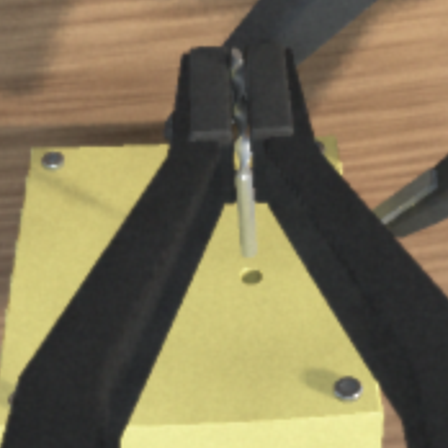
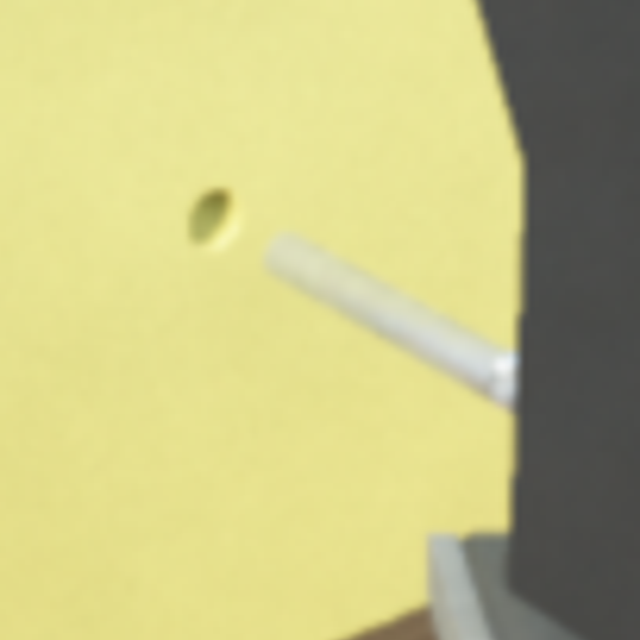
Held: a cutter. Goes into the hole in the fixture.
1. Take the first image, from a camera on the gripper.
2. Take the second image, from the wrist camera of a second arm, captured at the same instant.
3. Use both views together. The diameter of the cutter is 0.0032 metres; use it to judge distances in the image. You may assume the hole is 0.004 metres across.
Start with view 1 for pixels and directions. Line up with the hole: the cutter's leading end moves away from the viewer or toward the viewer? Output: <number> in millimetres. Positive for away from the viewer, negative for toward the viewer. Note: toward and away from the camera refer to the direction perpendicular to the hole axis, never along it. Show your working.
View 1: leading end at [249, 252], hole at [251, 275]
View 2: leading end at [280, 252], hole at [214, 219]
Let g be the gap along the axis, d the offset away from view 1's camera, and s the offset to the right in view 1
s ≈ -0.1 mm
In view 1 it looks 4.4 mm out along the axis: 0.65 g + 0.76 d = 4.4
In view 2 it looks -0.2 mm across the axis (down is positive): 0.8 d + 0.6 s = -0.2
Solving: g = 7.0 mm, d = -0.2 mm
Answer: 0.2
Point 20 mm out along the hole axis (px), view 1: [246, 205]
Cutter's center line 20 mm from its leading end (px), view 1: [244, 178]
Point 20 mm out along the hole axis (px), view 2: [409, 330]
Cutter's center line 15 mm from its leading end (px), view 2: [433, 339]
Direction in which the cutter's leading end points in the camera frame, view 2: [-0.59, -0.45, 0.68]
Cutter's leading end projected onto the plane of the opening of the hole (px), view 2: [216, 215]
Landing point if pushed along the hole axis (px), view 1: [250, 276]
